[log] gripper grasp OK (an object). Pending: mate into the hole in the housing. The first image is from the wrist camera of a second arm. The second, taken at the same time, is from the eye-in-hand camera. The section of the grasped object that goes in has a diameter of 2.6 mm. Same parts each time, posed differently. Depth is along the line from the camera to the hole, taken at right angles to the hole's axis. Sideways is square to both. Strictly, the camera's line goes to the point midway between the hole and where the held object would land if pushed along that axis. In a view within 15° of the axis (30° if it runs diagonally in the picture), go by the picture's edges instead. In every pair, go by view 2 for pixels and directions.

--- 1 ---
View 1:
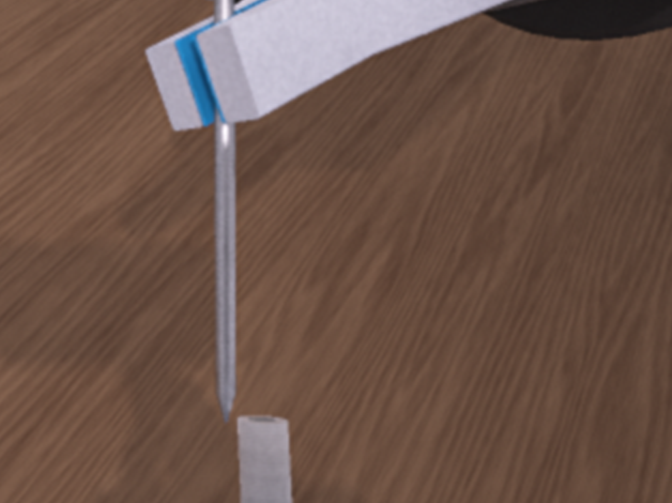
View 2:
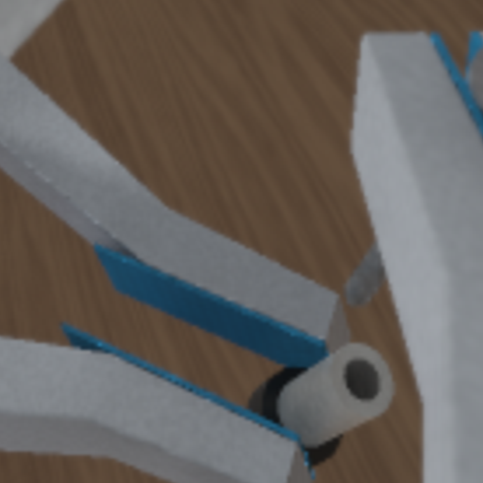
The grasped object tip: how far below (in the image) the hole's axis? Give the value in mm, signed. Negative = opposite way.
-6.7
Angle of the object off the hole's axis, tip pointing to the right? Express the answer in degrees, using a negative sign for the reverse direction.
5

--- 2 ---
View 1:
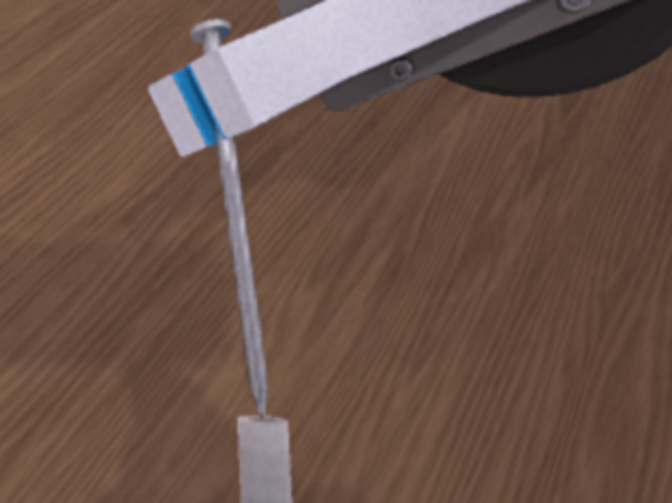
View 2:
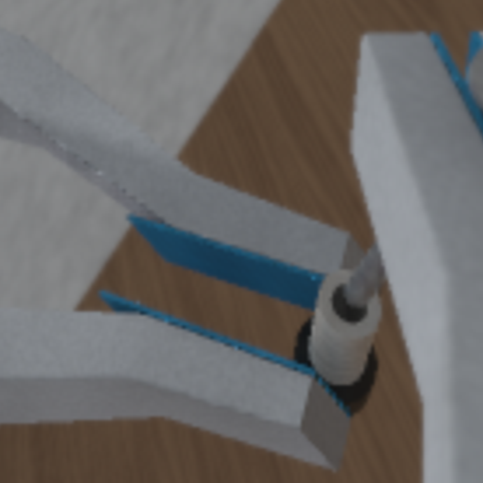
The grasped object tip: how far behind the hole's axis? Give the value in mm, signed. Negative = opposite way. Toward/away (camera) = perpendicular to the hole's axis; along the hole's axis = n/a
0.0
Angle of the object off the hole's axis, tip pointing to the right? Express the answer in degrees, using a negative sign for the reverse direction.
-7

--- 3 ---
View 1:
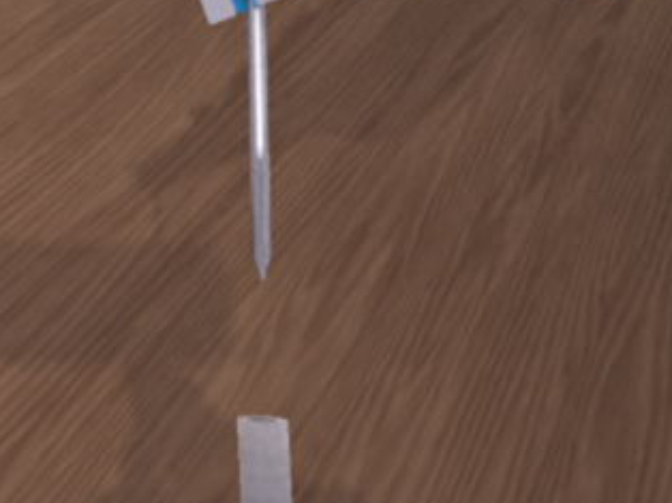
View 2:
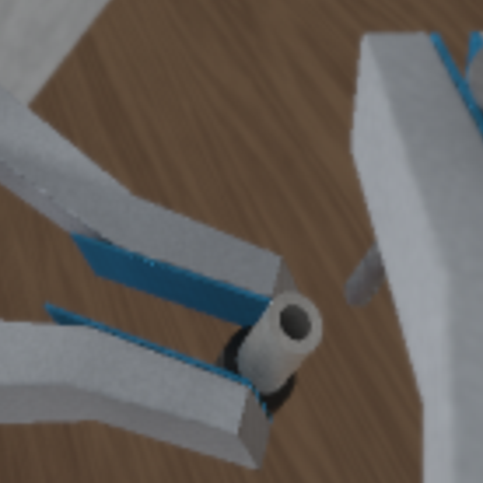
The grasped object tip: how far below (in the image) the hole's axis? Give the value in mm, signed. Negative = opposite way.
2.5
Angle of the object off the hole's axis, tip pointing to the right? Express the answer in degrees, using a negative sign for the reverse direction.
2

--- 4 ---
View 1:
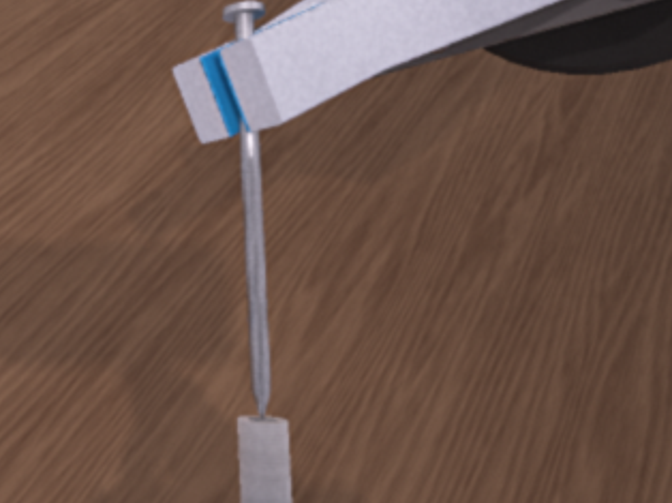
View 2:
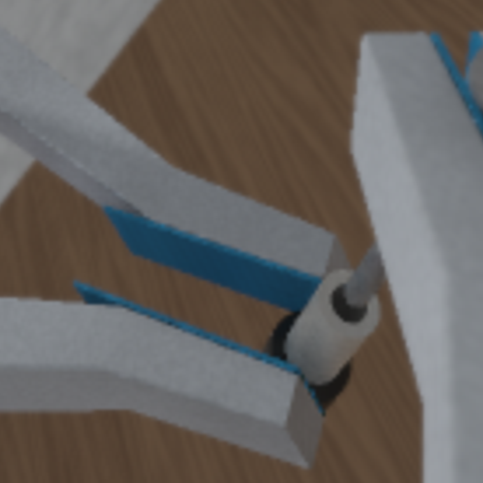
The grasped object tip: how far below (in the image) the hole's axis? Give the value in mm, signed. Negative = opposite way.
0.0
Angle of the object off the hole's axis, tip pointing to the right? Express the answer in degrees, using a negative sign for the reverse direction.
0

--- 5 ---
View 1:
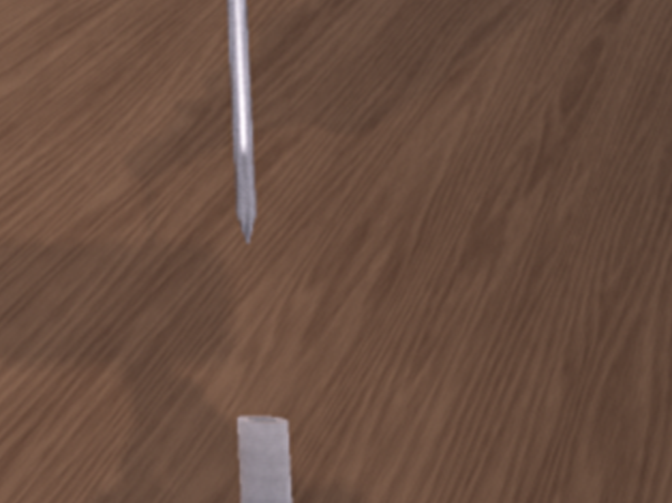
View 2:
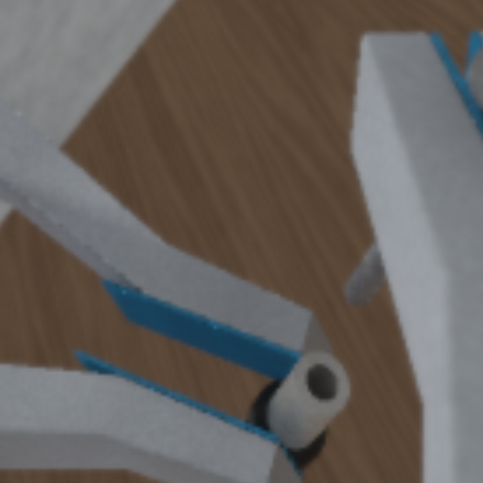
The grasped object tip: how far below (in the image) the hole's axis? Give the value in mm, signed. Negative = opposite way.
-2.4
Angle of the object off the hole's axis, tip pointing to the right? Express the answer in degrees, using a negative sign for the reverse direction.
0

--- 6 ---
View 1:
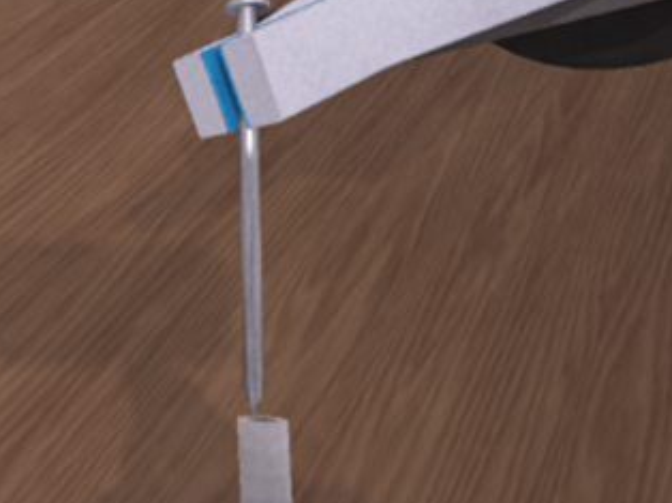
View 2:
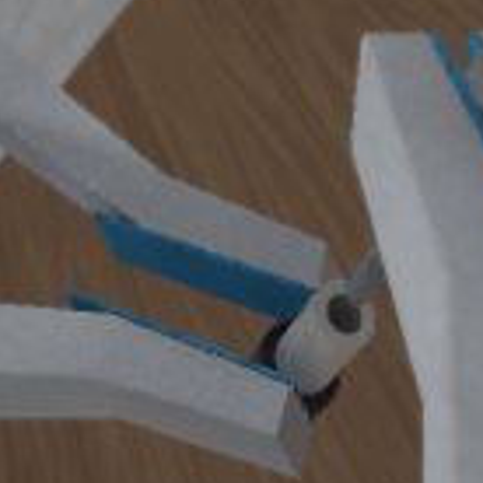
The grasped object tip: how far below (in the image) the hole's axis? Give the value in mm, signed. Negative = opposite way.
-0.9
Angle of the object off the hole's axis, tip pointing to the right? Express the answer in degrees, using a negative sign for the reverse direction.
2
